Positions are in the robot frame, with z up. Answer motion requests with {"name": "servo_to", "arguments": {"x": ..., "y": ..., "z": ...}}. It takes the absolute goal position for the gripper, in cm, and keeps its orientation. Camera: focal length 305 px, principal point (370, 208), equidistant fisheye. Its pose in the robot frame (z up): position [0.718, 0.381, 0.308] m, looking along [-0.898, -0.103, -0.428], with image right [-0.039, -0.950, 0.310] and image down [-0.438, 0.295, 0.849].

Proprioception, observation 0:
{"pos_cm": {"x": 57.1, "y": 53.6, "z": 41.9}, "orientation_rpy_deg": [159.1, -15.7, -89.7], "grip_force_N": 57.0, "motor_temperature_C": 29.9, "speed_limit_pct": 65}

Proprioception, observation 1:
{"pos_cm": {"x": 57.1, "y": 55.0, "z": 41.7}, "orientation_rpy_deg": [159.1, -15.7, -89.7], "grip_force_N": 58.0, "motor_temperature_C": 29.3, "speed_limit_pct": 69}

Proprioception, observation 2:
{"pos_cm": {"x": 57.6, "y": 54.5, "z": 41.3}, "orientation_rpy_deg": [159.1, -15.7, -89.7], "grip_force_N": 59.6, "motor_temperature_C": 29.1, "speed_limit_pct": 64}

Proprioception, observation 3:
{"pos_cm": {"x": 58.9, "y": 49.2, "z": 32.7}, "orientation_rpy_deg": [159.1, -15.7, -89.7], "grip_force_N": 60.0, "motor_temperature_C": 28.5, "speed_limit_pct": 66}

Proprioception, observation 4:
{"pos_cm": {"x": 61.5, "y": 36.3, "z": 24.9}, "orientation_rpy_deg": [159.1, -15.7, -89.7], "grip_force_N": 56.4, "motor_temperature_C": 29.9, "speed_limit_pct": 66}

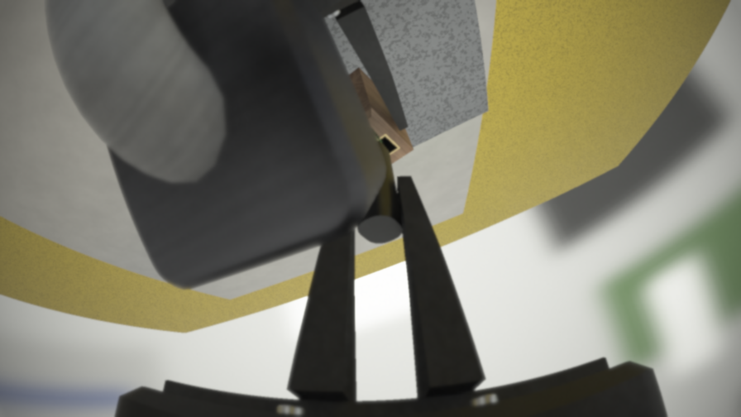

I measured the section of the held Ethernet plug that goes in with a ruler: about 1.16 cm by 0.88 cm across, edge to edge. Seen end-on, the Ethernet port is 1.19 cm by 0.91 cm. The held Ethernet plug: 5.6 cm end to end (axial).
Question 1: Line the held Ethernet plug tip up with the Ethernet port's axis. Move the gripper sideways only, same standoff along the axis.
{"name": "servo_to", "arguments": {"x": 59.9, "y": 35.4, "z": 25.3}}
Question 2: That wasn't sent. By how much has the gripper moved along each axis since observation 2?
{"x": 3.9, "y": -18.2, "z": -16.4}
